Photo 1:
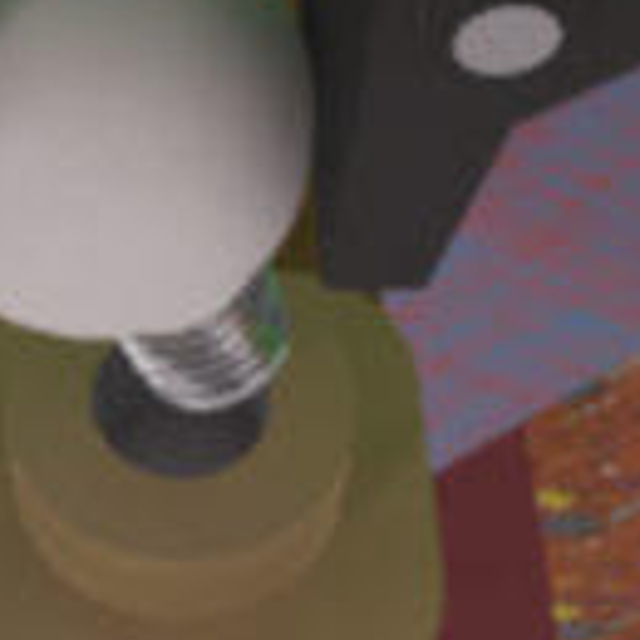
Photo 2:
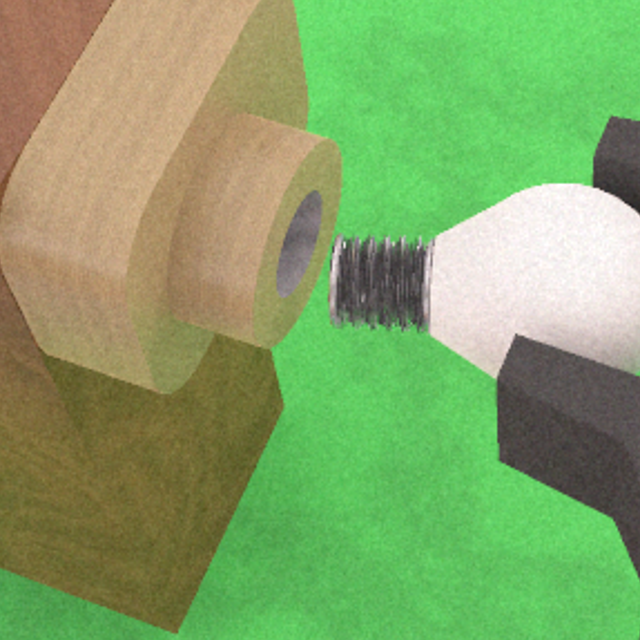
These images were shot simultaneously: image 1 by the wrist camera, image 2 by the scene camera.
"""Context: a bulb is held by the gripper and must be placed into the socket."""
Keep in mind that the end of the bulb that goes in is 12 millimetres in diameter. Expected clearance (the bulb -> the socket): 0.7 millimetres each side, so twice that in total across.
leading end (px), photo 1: (213, 339)
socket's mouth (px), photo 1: (180, 397)
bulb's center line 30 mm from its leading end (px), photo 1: (84, 93)
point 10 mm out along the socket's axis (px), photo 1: (182, 327)
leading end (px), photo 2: (334, 280)
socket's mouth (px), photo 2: (299, 244)
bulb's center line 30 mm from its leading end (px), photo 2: (585, 293)
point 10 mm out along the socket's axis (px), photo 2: (376, 268)
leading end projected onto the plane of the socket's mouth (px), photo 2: (293, 267)
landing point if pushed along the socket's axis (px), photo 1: (211, 377)
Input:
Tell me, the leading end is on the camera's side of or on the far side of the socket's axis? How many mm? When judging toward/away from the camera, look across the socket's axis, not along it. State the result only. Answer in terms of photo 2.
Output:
0 mm
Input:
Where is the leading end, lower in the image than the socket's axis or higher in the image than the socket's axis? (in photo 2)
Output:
lower
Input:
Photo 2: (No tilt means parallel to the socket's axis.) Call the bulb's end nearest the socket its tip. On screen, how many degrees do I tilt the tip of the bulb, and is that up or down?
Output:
15°, up
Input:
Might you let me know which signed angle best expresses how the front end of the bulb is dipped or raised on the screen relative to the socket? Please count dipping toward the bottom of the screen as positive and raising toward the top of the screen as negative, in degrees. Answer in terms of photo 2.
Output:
+15°
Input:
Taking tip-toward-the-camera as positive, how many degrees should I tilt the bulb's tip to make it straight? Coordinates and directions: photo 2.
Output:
-7 degrees
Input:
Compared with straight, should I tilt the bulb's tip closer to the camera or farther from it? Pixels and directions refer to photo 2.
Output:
Farther from the camera.
